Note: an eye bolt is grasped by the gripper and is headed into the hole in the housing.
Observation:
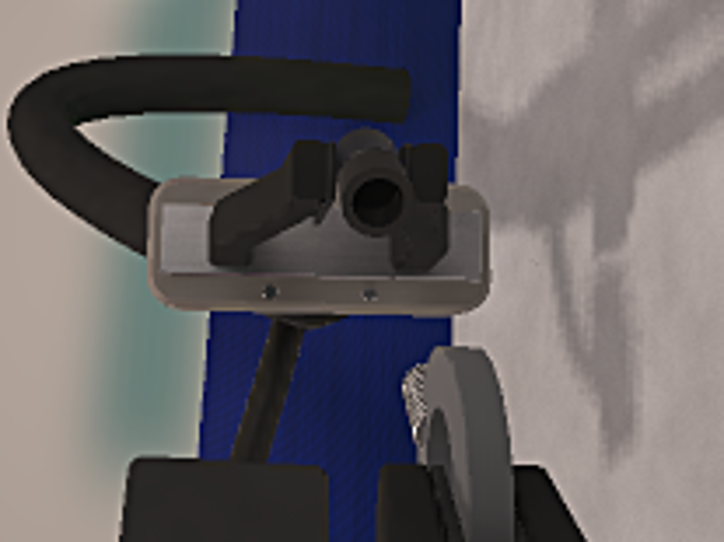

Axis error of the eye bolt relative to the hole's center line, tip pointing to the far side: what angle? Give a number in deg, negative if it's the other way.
0.9

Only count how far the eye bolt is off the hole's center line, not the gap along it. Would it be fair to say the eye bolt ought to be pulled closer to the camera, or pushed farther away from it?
pulled

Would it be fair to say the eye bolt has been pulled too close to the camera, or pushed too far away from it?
pushed

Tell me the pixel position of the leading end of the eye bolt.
(429, 385)

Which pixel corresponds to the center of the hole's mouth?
(378, 203)

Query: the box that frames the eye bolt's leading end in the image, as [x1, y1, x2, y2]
[402, 362, 456, 409]

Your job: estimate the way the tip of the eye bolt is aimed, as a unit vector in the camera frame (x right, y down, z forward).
[0.00, -0.35, 0.94]

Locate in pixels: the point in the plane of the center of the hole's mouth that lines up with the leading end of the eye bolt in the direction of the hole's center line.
(408, 316)
